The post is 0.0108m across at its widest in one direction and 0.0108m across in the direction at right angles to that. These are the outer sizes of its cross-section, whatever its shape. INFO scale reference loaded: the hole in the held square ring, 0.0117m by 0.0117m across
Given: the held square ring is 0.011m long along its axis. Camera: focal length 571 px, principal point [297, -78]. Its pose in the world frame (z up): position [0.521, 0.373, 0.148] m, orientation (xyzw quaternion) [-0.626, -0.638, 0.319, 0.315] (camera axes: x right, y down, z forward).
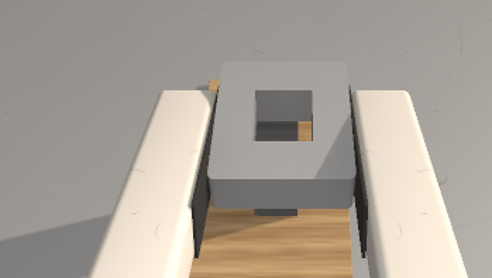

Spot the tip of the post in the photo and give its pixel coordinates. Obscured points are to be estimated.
[273, 111]
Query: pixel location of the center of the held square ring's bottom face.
[283, 145]
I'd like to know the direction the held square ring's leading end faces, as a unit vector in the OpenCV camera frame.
[0.00, 0.81, 0.59]
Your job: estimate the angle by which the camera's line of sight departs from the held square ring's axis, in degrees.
33
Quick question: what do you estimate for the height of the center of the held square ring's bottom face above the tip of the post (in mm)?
1
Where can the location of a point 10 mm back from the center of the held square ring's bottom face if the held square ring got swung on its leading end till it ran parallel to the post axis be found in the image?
[283, 116]
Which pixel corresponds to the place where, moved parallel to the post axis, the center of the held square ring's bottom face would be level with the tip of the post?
[283, 149]
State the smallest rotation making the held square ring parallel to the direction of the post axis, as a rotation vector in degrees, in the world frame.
[0, 1, 0]
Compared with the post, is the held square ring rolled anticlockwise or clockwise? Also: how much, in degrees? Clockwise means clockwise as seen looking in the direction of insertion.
1° anticlockwise
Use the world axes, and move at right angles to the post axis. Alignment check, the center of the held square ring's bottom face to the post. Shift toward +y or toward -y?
-y
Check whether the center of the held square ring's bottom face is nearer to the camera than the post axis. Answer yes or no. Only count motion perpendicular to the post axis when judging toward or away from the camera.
Yes
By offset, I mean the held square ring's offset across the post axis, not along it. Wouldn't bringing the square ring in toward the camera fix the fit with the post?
No
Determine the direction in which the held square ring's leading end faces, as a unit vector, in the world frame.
[0.01, 0.00, -1.00]
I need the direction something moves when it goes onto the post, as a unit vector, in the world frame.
[0.00, 0.00, -1.00]
